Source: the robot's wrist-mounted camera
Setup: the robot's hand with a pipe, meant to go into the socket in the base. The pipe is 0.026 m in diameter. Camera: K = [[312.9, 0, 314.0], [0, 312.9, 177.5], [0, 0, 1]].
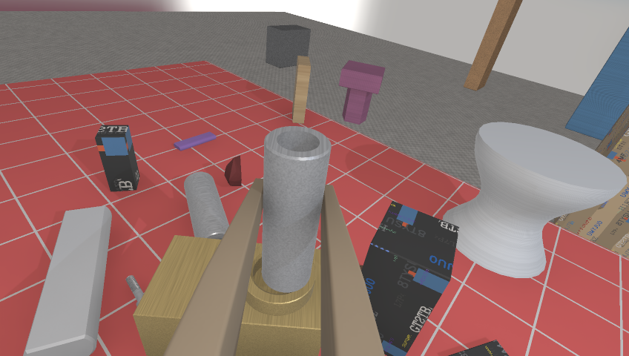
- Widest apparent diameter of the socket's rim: 52 px
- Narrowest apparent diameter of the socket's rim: 42 px
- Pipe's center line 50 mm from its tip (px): (293, 198)
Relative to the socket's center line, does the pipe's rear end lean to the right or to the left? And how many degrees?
Left, 1°
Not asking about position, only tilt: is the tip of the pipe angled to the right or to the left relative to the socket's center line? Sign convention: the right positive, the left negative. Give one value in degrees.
1
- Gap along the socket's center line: 3.8 mm
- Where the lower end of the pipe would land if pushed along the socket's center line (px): (285, 275)
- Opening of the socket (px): (279, 269)
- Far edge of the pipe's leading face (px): (288, 252)
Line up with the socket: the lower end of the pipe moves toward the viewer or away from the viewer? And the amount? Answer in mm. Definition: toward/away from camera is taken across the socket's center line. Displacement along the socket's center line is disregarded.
Away, 3.3 mm
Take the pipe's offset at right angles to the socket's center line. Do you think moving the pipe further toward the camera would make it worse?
Yes
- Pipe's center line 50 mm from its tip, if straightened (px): (295, 197)
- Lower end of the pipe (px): (286, 271)
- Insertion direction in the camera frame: [-0.13, 0.82, 0.56]
